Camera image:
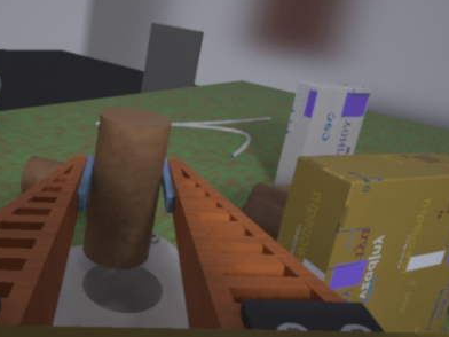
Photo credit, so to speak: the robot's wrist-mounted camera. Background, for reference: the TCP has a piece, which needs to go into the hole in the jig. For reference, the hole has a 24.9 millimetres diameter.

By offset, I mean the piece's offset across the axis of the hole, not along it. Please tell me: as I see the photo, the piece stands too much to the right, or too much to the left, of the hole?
Too much to the left
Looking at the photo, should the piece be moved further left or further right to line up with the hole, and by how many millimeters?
Further right, 4.0 mm
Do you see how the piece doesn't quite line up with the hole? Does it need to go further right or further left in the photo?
It needs to go further right.
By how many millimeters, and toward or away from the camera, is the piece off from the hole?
8.9 mm away from the camera.
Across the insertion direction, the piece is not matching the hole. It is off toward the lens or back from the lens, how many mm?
Back from the lens, 8.9 mm.
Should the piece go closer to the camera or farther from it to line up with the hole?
Closer
